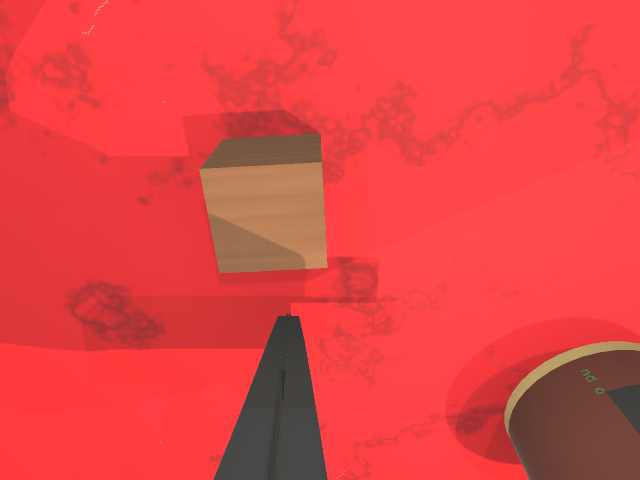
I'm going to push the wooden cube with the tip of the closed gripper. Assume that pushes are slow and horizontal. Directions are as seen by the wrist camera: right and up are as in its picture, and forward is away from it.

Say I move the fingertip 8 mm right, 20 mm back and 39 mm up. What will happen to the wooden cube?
It slides, and turns counterclockwise by about 15° (seen from above).

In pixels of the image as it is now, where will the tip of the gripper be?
(311, 221)

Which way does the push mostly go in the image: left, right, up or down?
up

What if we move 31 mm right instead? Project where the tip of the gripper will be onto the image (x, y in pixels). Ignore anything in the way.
(374, 329)
